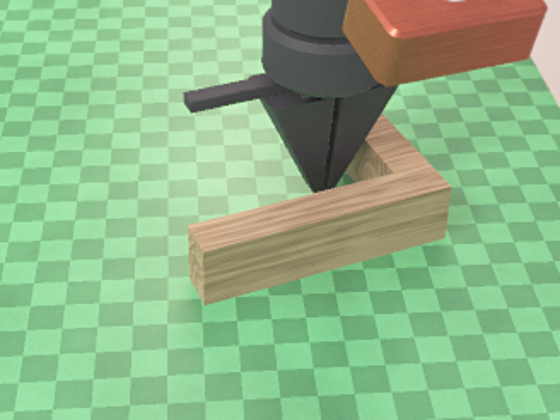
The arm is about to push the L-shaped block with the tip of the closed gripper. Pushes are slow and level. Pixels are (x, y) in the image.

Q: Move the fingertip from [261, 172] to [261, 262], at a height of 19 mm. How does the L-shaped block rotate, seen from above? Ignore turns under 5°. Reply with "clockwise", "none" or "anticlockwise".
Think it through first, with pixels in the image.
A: In the image, it goes mostly down.
The center of mass is at [341, 191]. Projected to the push's height, it's at [342, 183].
The push's line passes left of the center of mass.
Pushing down, left of the center of mass, turns it counterclockwise.
Answer: anticlockwise
